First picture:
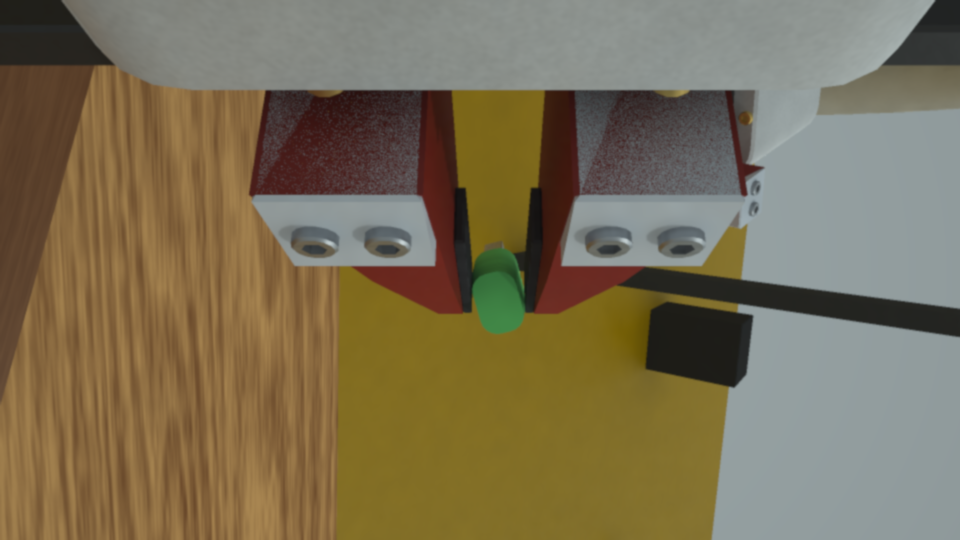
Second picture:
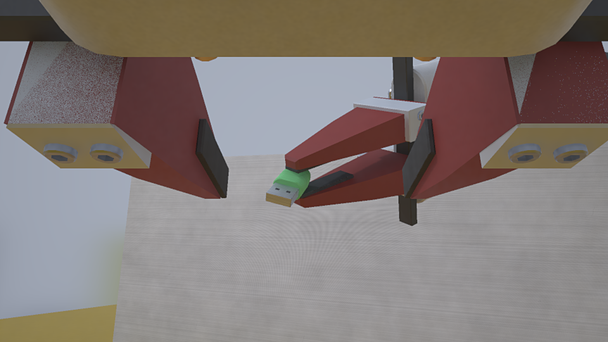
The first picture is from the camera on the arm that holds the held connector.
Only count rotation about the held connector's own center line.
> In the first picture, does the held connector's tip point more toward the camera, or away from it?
Away
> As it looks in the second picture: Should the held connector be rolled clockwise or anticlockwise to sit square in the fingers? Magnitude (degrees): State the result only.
Anticlockwise, 15°
